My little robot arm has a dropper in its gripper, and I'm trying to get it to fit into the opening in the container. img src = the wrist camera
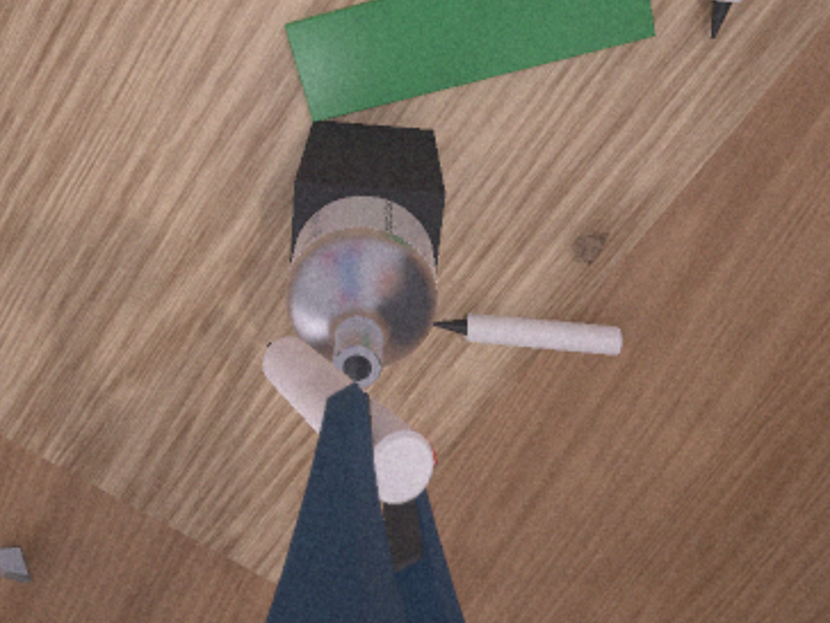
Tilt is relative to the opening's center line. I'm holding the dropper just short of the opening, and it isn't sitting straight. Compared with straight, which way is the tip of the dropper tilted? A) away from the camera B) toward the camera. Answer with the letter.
A
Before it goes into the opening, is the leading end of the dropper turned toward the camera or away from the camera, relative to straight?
away
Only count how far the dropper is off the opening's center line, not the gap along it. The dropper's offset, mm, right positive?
-26 mm
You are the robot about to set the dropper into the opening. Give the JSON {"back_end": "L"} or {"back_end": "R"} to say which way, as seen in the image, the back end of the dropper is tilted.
{"back_end": "R"}
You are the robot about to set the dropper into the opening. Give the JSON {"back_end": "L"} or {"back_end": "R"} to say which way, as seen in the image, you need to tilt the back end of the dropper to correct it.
{"back_end": "L"}
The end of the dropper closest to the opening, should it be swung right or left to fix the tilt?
It should be swung right.
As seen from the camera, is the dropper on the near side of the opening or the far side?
near
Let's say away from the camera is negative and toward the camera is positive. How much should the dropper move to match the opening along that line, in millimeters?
-4 mm
